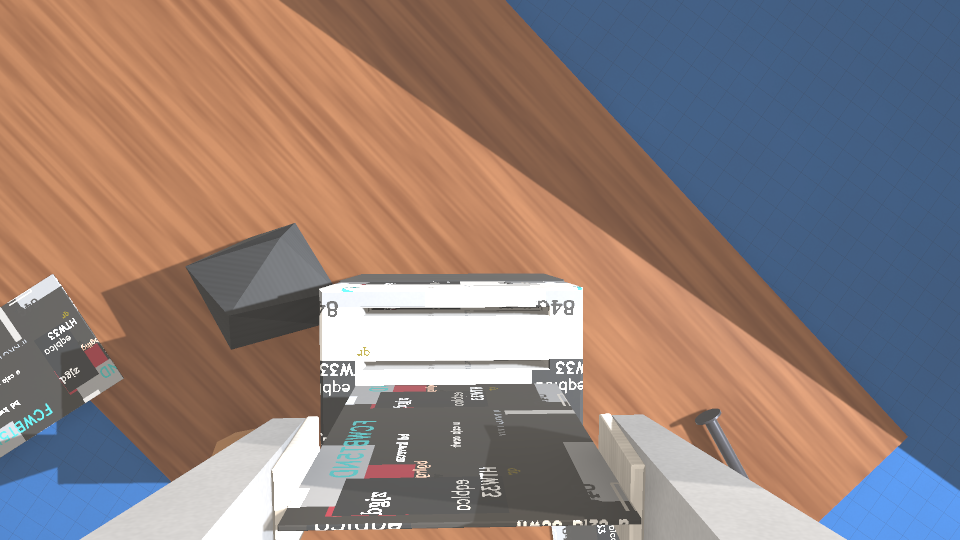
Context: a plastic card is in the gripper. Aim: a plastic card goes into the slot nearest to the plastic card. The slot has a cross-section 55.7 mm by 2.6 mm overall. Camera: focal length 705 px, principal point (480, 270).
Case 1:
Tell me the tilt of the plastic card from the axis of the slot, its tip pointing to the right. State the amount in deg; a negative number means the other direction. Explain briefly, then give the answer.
Tip at (456, 385)
50 mm back along its center line: (458, 446)
If it were straight, that would be at (457, 435)
The difference has a component of 1.4 px to the right
At about 5.03 px/mm, that's 1.4 / 5.03 = 0.3 mm
Its rear end leans asin(0.3 / 50) = 0° that way
Final answer: 0
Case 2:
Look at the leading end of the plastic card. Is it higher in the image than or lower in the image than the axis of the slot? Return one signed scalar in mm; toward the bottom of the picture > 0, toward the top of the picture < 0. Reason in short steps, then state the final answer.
Tip at (456, 385), slot at (455, 365)
Gap along the axis ≈ 20.8 mm
Pushed straight in, it lands at (456, 372)
Its miss has a component of 7.1 px toward the bottom of the picture
Scale that way ≈ 3.33 px/mm
Offset = 7.1 / 3.33 = 2.1 mm
Final answer: 2.1
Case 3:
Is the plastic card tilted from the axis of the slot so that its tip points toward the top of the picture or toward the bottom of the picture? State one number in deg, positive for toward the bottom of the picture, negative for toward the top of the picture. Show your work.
Tip at (456, 385)
50 mm back along its center line: (458, 446)
If it were straight, that would be at (457, 435)
The difference has a component of 10.8 px toward the bottom of the picture
At about 4.98 px/mm, that's 10.8 / 4.98 = 2.2 mm
Its rear end leans asin(2.2 / 50) = 3° that way, so its tip points toward the top of the picture
Final answer: -3
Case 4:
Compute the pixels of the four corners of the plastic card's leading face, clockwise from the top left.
(361, 385), (551, 383), (551, 386), (361, 388)
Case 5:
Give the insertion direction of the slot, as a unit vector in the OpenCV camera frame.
[-0.04, -0.03, 1.00]
